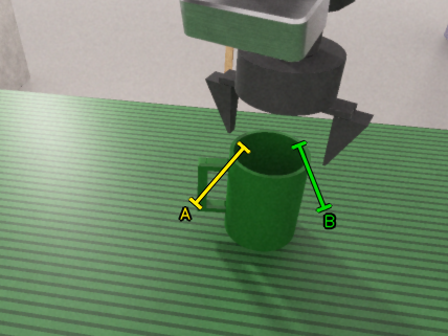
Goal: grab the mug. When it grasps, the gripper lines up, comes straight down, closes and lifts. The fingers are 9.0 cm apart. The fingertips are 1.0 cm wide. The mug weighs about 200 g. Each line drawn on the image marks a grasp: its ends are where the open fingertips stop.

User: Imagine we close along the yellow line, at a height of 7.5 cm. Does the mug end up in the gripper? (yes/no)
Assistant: no
